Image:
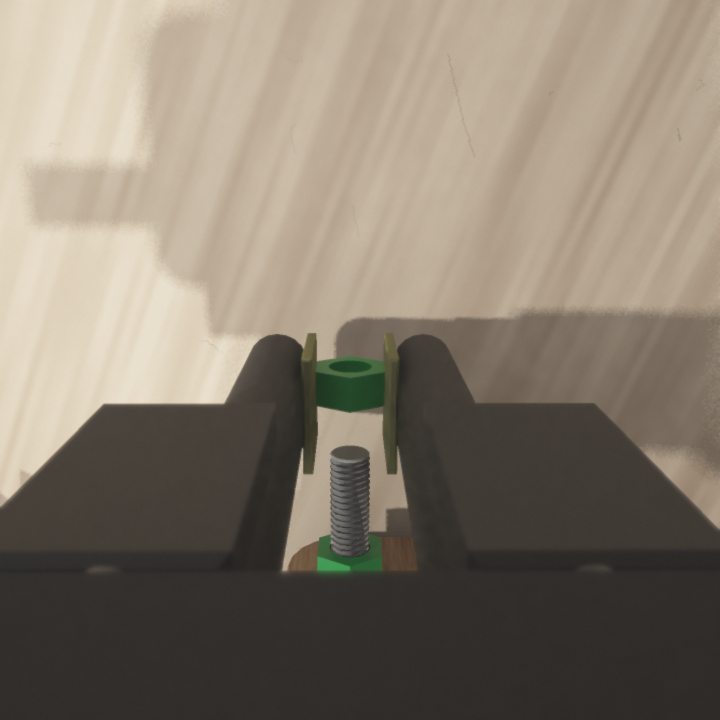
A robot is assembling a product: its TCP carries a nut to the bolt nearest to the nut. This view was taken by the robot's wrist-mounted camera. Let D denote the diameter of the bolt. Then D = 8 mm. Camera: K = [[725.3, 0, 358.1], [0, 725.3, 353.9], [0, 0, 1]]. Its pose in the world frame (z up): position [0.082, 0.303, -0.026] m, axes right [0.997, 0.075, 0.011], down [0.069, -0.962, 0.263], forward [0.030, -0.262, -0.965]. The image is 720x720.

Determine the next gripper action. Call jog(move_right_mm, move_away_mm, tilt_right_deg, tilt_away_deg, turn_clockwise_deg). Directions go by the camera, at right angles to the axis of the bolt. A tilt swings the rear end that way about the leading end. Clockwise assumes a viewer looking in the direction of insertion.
jog(0.0, 0.0, 0, 0, 0)

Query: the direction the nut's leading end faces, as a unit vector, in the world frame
[0.07, -1.00, 0.00]

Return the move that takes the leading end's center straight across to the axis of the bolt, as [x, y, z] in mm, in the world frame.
[0.0, 0.0, 0.0]

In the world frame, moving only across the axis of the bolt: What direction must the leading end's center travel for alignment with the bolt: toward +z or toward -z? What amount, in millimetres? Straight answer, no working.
0 mm

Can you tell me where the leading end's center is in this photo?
[350, 400]

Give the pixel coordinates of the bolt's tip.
[350, 452]

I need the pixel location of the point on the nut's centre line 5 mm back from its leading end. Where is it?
[350, 375]

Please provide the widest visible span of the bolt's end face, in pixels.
39 px

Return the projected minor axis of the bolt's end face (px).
15 px

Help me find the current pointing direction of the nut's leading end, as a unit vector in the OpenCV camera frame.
[-0.01, 0.96, 0.26]

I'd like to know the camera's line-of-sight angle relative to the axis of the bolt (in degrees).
67 degrees

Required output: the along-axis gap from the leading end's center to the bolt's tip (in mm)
11 mm

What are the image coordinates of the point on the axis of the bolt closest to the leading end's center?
[350, 400]

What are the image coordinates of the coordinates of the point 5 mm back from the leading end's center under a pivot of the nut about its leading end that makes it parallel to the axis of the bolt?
[350, 375]

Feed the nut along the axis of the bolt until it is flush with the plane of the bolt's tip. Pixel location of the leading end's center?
[350, 452]
